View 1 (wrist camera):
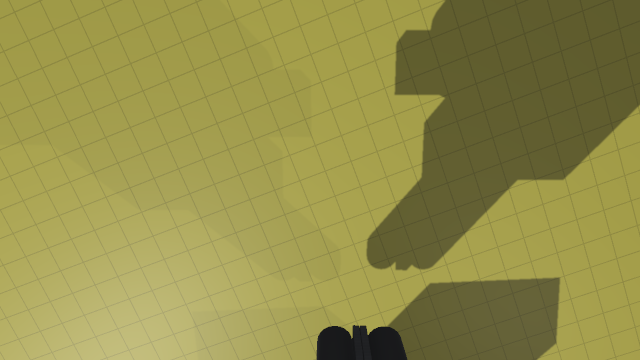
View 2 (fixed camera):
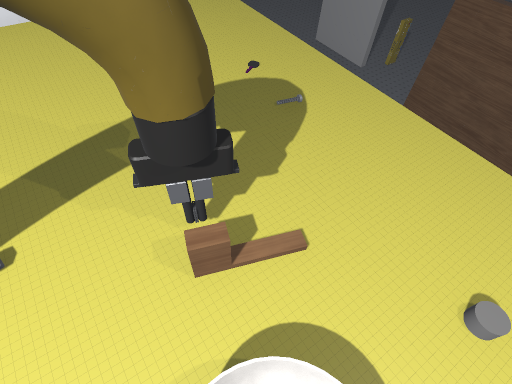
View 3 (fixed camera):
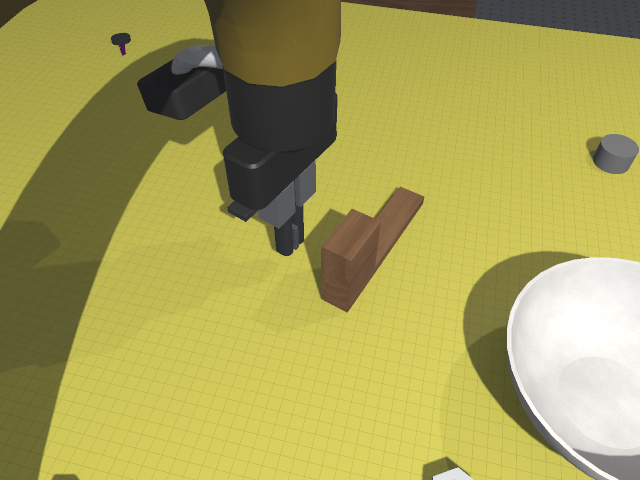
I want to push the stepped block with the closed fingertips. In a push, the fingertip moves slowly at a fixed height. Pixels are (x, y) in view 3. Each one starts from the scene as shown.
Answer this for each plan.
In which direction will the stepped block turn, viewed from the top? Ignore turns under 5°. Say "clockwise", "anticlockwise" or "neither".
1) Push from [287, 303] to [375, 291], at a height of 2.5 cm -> anticlockwise
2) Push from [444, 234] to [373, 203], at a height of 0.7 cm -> anticlockwise
